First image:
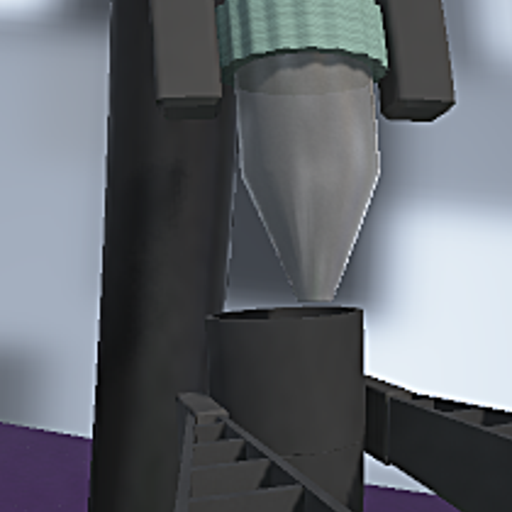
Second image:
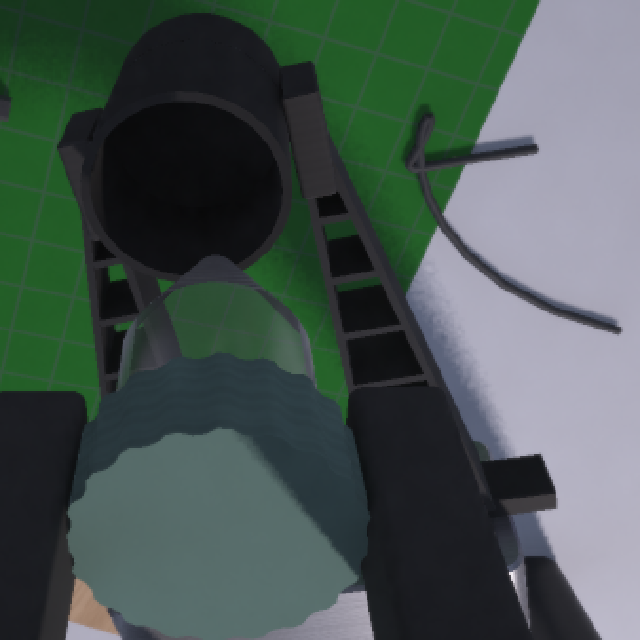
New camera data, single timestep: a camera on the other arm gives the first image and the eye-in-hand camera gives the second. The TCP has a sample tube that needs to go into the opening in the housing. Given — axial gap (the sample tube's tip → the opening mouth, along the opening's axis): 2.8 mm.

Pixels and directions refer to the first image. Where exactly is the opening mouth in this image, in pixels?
[283, 312]
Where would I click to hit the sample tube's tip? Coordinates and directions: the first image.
[314, 300]
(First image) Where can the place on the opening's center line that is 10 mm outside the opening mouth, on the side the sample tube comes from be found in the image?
[280, 263]
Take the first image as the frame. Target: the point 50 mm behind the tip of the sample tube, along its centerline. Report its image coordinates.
[299, 40]
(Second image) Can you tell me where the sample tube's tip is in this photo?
[215, 272]
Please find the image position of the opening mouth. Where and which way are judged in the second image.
[186, 193]
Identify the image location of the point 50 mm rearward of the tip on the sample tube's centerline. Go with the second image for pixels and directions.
[218, 507]
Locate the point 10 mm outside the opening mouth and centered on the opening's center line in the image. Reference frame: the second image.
[181, 224]
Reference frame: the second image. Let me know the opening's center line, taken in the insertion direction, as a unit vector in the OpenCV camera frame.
[0.04, -0.53, 0.85]
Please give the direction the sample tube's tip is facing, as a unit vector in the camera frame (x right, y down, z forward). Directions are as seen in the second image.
[-0.01, -0.53, 0.85]
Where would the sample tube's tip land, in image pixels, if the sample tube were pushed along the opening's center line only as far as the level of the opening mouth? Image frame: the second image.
[216, 263]
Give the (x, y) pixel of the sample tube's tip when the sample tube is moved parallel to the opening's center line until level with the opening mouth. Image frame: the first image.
[315, 315]
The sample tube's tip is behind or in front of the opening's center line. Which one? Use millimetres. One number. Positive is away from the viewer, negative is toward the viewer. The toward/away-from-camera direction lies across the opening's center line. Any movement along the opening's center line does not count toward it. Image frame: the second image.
+12.0
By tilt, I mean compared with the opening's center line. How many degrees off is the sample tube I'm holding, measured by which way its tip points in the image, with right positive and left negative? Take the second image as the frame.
-3°
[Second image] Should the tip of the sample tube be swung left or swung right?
It should be swung right.
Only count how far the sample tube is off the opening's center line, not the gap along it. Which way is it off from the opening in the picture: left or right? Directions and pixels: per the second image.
Right
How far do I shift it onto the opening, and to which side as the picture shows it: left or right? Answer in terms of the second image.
6.1 mm to the left
